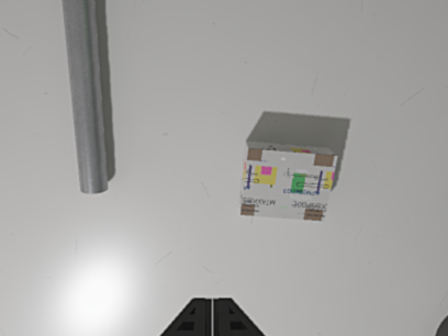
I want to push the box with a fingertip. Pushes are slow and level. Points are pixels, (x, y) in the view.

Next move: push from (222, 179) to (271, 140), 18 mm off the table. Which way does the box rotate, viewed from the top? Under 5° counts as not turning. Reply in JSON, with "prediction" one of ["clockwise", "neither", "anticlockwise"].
{"prediction": "clockwise"}
